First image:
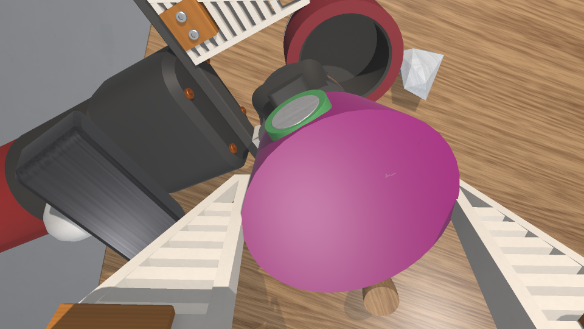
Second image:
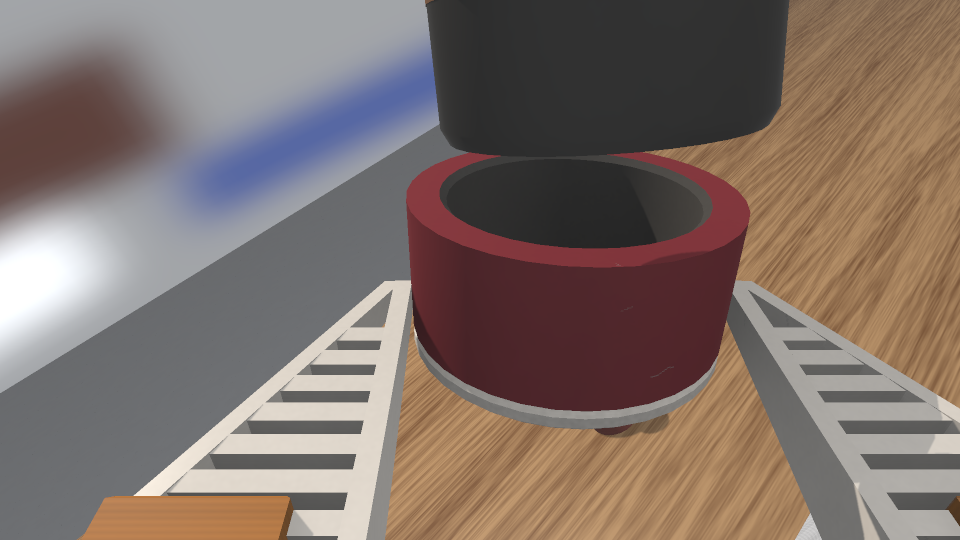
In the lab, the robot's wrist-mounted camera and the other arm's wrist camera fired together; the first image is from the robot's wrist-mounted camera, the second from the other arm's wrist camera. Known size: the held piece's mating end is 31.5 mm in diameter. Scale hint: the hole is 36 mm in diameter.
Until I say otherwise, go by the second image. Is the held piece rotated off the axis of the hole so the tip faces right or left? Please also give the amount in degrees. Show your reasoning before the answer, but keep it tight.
Tip at (601, 128)
10 mm back along its center line: (598, 18)
If it were straight, that would be at (611, 18)
The difference has a component of 12.6 px left
At about 11.12 px/mm, that's 12.6 / 11.12 = 1.1 mm
Its back end leans asin(1.1 / 10) = 6° that way, so its tip points right
Answer: 6° right
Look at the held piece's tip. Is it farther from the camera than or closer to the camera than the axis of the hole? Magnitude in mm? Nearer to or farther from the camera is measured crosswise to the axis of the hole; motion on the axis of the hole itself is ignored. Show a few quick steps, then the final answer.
The second image: tip at (601, 128), hole at (572, 190)
The first image: tip at (298, 102), hole at (345, 62)
Let g be the gap along the axis, d the offset away from the second image's camera, and s the offset to the right in the second image
s ≈ 2.7 mm
In the second image it looks 6.2 mm out along the axis: 0.94 g + 0.34 d - 0.01 s = 6.2
In the first image it looks -22.1 mm across the axis (right is positive): 0.98 d - 0.2 s = -22.1
Solving: g = 14.6 mm, d = -22.0 mm
Answer: 22.0 mm closer
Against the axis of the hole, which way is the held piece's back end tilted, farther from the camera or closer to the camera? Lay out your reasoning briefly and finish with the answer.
If it were straight, the held piece would be seen about 76° from end-on
It's seen about 82° from end-on
Its back end leans 82 - 76 = 6° farther from the camera, so its tip points closer to the camera
Answer: farther
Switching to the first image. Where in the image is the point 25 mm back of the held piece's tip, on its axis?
(311, 129)
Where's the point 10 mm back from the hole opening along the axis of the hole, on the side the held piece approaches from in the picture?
(350, 73)
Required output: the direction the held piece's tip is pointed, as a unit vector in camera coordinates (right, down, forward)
[-0.16, -0.49, 0.85]
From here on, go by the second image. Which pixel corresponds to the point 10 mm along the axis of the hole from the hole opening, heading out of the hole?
(577, 120)
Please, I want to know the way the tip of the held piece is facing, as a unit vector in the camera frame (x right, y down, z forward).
[0.09, 0.94, 0.34]
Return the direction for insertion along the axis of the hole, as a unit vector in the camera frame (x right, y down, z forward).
[0.00, 0.88, 0.47]
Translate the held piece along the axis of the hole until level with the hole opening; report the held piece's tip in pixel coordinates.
(588, 261)
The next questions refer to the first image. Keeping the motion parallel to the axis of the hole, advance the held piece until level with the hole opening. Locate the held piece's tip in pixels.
(295, 85)
